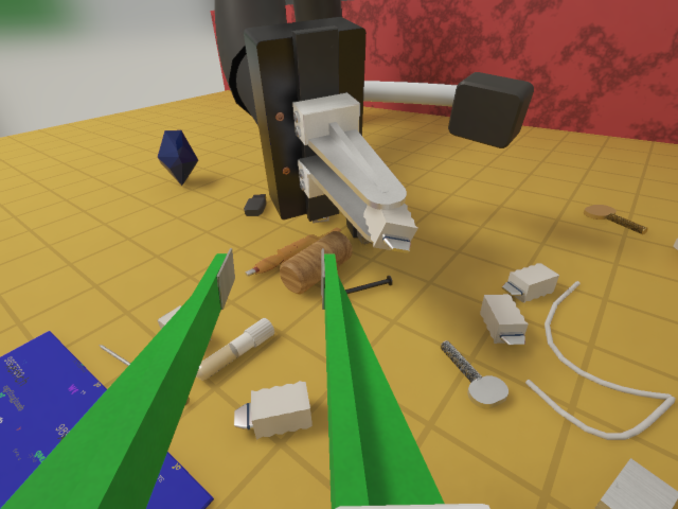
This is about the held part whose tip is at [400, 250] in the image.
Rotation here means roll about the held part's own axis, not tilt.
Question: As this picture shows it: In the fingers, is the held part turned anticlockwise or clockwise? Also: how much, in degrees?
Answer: 19.1 degrees clockwise

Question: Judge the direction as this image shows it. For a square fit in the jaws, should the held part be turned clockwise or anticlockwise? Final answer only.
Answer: Anticlockwise

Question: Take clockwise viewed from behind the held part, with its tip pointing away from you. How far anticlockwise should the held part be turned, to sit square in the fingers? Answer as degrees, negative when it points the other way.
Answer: -19.1
